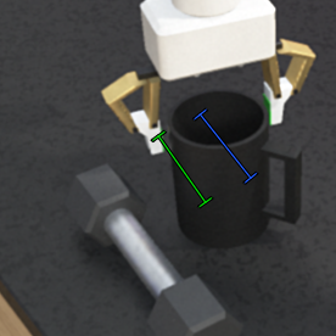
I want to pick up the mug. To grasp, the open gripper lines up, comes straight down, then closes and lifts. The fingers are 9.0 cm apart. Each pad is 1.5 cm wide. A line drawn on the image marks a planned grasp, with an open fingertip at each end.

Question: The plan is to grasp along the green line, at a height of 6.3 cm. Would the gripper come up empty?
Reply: Yes.
